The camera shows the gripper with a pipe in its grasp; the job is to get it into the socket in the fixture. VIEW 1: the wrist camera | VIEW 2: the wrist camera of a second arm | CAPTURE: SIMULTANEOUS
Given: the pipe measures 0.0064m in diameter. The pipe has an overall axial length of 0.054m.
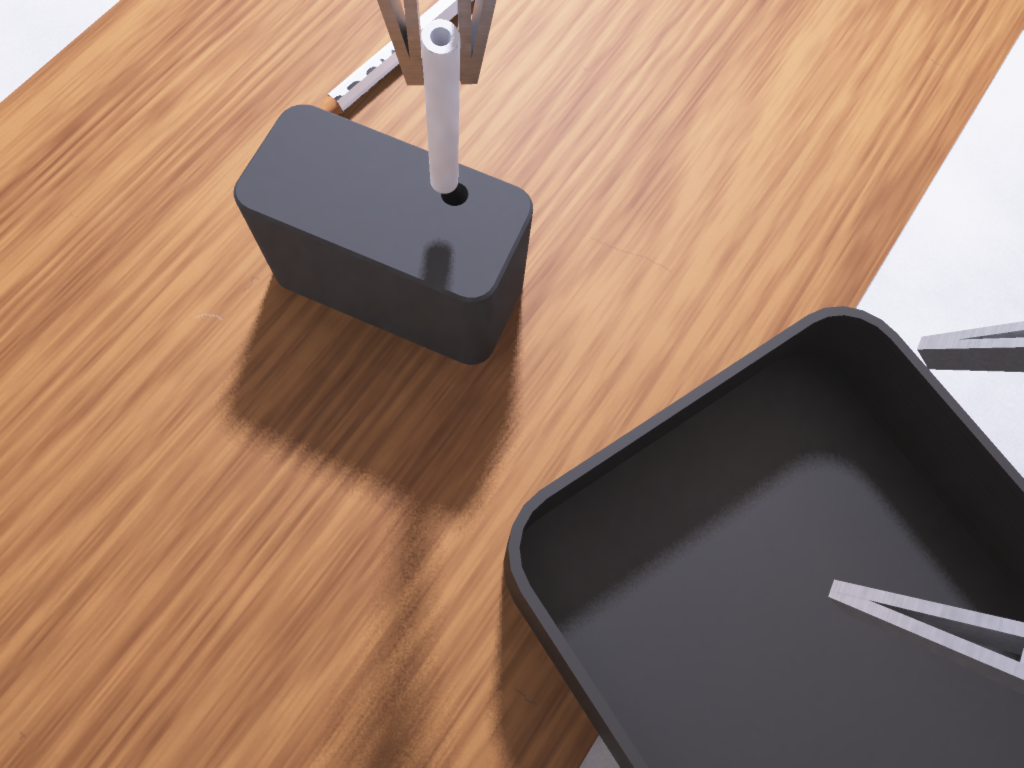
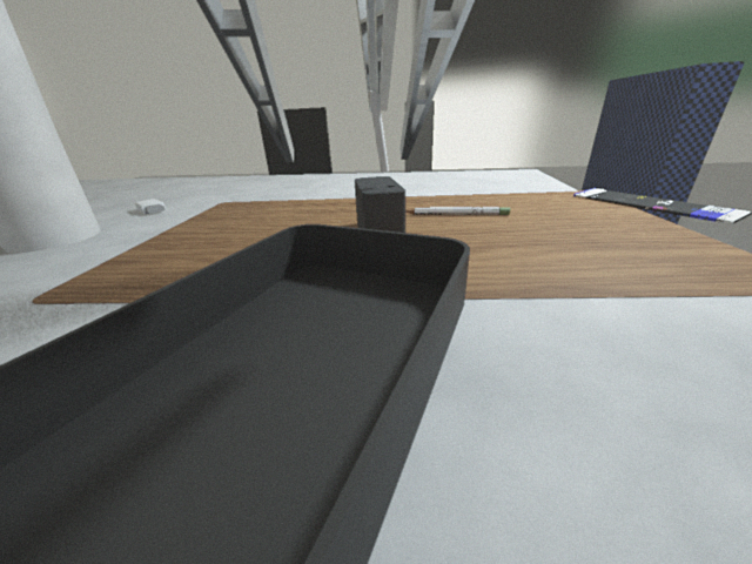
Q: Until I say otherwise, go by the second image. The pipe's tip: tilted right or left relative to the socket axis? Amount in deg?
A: right, 6.8°
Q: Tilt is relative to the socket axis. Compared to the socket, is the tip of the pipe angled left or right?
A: Right.
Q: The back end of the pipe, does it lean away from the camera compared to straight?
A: No
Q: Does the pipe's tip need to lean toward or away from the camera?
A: It needs to lean toward the camera.
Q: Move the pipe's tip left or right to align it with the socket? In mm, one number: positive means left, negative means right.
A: -4.4
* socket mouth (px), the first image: (454, 194)
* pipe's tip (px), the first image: (444, 180)
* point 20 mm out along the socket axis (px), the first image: (452, 143)
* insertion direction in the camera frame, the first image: [-0.05, 0.33, 0.94]
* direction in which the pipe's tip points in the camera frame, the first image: [-0.07, 0.17, 0.98]
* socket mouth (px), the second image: (390, 186)
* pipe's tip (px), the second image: (384, 171)
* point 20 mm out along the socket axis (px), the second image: (390, 159)
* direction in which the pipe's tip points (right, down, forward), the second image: [0.16, 0.82, 0.55]
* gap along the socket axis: 11.6 mm
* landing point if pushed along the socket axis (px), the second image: (385, 186)
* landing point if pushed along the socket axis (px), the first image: (445, 207)
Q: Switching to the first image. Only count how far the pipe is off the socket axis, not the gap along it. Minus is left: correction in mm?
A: 2.3 mm
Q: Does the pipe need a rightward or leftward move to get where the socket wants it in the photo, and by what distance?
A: Rightward, 2.3 mm
